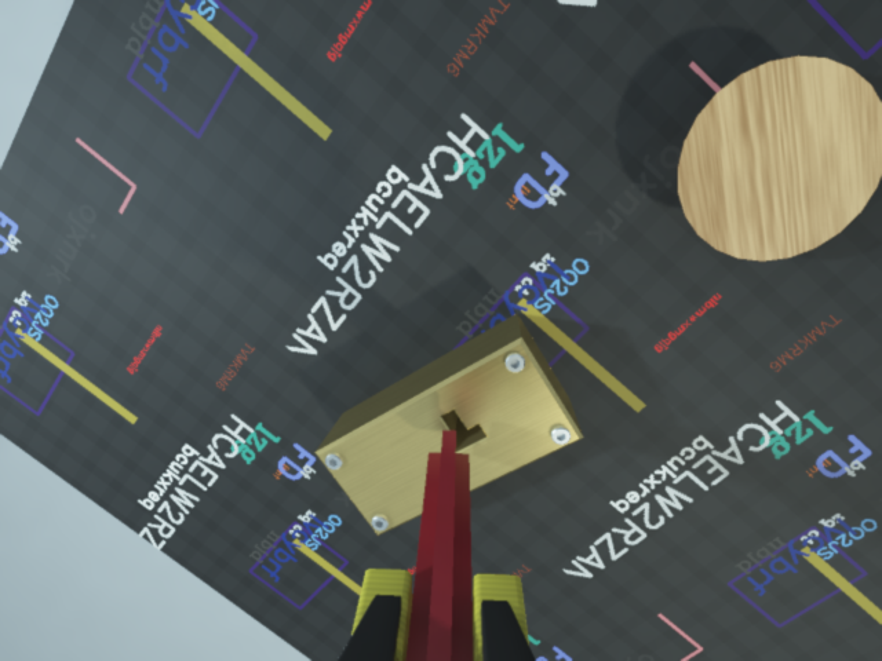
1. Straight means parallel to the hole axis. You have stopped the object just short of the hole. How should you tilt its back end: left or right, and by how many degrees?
Left, 5°
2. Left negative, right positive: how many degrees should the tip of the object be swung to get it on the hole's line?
5°
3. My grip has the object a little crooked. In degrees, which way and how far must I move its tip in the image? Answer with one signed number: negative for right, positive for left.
-5°
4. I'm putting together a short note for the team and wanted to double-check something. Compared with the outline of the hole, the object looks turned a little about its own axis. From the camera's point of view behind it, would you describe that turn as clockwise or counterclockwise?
Clockwise
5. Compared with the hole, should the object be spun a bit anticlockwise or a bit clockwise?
anticlockwise
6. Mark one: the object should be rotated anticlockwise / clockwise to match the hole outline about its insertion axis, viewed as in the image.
anticlockwise
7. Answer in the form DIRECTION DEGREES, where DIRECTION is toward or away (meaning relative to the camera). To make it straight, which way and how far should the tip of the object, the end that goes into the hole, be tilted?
away 7
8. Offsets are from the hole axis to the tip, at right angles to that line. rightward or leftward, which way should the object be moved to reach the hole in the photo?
rightward
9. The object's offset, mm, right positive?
-2 mm
